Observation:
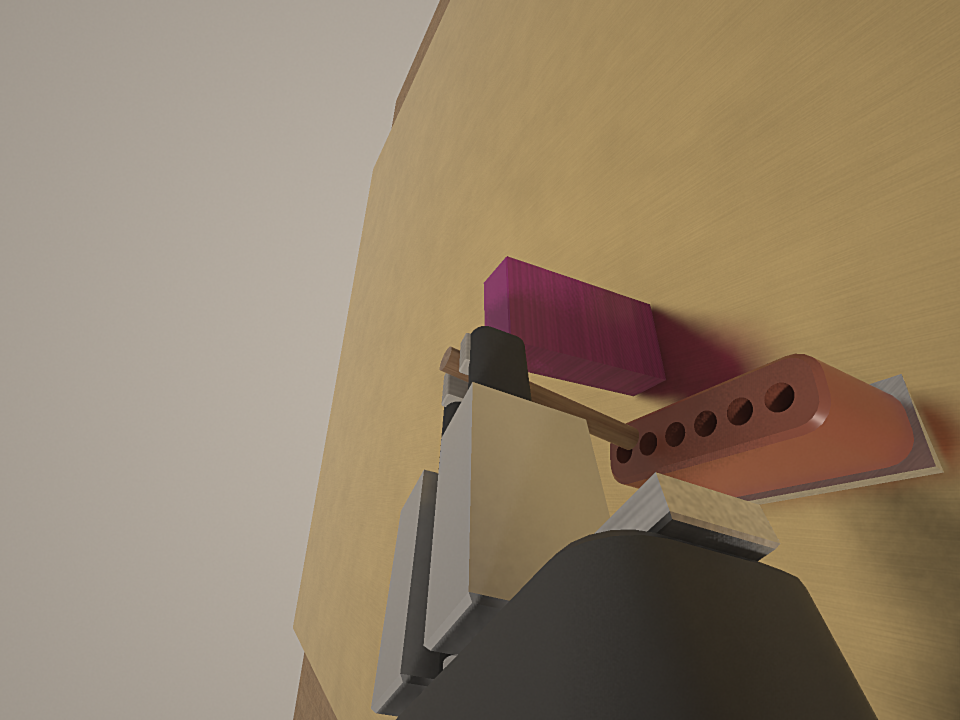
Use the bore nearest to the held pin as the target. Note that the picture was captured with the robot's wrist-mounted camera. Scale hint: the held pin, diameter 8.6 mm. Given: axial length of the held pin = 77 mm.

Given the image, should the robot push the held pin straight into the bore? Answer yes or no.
No. Tilt the held pin's rear end 5 degrees down in the image and 4 degrees toward the camera, pivoting on its leading end. Move the held pin 3.3 mm toward the camera. Then slide it straight in.
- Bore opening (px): (648, 443)
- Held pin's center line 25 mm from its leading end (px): (576, 414)
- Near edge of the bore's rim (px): (656, 446)
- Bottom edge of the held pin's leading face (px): (626, 449)
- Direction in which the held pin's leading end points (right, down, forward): [0.87, 0.39, 0.29]
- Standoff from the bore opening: 5.4 mm
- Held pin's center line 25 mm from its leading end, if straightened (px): (576, 421)
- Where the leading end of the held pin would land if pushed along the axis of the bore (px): (641, 442)
